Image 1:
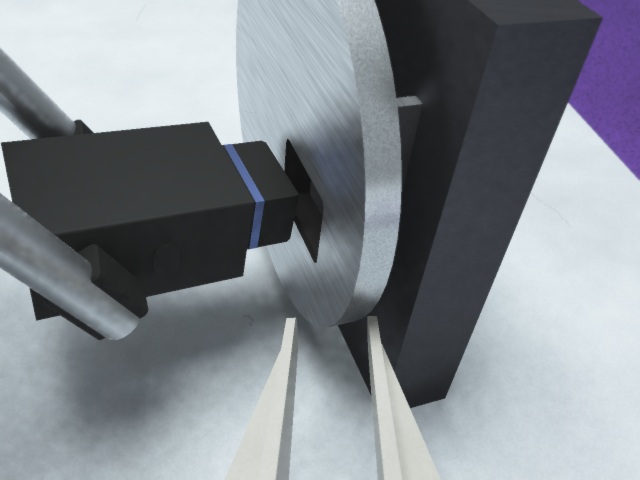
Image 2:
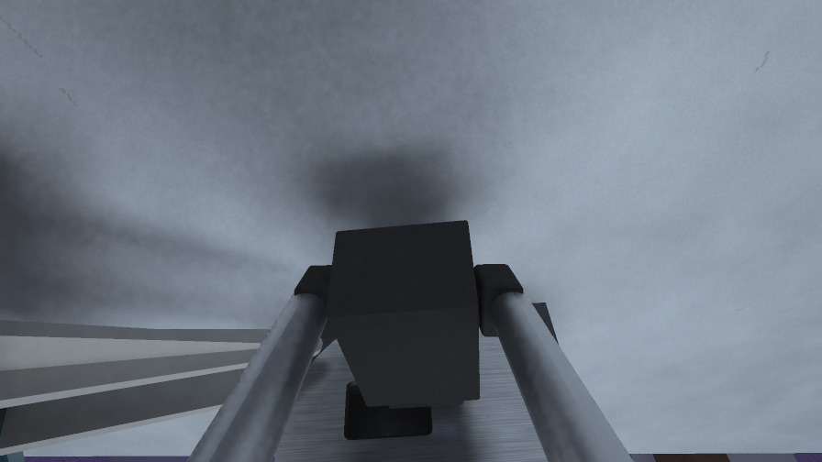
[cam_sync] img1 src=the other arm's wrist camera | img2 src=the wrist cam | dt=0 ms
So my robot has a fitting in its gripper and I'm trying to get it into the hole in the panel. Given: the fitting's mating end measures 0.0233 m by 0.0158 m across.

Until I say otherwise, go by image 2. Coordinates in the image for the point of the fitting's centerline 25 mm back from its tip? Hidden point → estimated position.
(418, 346)
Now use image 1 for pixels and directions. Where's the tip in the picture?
(277, 190)
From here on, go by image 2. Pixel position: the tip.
(426, 383)
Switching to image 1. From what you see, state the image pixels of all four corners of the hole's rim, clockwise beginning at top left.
(287, 140), (322, 204), (315, 261), (283, 196)
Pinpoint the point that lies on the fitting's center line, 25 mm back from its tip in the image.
(184, 204)
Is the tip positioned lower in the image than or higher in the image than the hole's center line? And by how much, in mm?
3.4 mm higher
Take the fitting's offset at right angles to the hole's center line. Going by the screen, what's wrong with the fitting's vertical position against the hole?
It's high
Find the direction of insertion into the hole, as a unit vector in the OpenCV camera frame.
[0.94, -0.17, 0.31]
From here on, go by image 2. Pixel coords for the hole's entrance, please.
(388, 407)
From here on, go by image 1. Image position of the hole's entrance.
(301, 200)
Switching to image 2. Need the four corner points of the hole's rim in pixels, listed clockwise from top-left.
(349, 383), (425, 379), (429, 432), (346, 437)
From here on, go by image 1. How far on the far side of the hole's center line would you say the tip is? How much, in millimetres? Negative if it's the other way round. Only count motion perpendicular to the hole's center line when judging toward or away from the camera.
13.6
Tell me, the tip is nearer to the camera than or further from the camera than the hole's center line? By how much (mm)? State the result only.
13.6 mm further
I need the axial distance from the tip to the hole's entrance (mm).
1.8
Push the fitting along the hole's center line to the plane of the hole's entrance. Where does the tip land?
(284, 189)
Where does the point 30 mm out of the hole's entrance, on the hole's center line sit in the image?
(177, 219)
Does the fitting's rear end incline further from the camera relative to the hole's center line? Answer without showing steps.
No
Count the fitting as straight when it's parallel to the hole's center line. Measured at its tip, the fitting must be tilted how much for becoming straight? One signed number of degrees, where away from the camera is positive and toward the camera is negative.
-7°
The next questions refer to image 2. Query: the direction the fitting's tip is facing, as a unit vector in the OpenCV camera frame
[0.10, 0.66, 0.74]
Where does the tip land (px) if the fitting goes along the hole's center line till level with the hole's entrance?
(426, 386)
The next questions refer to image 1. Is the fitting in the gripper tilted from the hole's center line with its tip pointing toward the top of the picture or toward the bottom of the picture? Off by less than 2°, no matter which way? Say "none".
none
